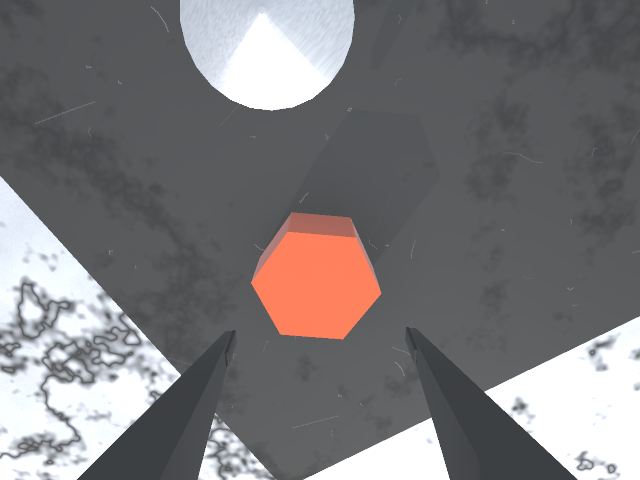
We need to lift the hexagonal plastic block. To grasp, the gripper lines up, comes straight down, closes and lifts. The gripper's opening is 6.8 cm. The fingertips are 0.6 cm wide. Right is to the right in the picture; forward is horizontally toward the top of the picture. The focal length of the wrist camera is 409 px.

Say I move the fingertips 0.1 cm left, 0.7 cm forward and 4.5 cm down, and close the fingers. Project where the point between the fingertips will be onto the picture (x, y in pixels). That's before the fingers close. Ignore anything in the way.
(318, 272)

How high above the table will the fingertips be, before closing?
2.0 cm

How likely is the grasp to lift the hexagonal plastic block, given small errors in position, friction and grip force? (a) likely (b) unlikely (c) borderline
a

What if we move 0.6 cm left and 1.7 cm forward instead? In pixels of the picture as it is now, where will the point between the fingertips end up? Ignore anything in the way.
(306, 296)

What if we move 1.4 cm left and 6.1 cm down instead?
(294, 272)

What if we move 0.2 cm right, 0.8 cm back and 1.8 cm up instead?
(326, 379)

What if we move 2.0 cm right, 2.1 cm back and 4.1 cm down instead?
(358, 325)

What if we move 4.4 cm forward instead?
(321, 230)

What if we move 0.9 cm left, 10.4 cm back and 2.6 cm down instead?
(304, 473)

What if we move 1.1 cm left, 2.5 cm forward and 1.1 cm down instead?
(293, 267)
